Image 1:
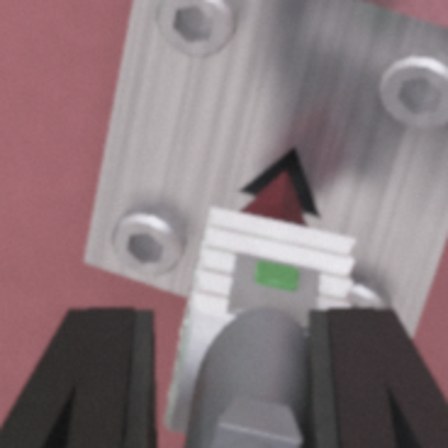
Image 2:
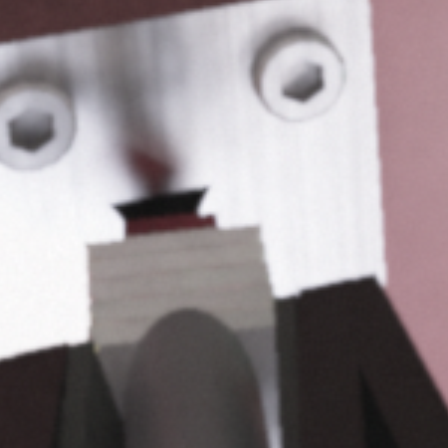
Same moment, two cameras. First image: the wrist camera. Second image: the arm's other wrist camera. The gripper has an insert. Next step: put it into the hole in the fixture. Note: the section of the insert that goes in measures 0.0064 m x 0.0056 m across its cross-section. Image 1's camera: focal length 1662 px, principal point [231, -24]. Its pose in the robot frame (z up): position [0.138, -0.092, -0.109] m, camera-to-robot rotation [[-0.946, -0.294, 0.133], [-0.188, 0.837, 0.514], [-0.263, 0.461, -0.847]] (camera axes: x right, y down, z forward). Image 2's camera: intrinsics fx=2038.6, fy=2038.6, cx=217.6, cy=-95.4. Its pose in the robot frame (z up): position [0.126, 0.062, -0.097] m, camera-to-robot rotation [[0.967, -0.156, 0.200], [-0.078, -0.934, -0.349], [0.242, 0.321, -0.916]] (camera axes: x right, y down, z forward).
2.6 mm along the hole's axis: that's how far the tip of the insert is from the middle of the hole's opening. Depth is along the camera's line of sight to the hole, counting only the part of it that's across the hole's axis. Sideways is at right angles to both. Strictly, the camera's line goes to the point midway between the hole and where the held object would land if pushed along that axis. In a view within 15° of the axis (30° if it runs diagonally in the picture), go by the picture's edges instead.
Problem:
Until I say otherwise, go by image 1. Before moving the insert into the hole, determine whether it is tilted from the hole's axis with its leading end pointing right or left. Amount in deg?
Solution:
9 degrees left

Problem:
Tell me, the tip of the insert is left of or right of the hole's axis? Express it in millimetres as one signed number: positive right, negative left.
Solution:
0.0

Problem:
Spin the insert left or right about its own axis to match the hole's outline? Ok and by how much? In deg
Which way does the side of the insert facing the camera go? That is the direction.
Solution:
0 degrees
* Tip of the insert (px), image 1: [277, 204]
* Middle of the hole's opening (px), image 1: [284, 185]
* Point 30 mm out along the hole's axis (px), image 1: [181, 435]
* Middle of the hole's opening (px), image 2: [163, 221]
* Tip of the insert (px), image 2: [171, 239]
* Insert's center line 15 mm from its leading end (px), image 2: [186, 362]
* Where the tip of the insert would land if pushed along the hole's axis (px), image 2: [162, 221]
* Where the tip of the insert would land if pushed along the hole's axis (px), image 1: [284, 185]

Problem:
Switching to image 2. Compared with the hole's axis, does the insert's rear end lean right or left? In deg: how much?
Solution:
9 degrees left

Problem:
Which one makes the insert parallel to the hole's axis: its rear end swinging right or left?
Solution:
Right
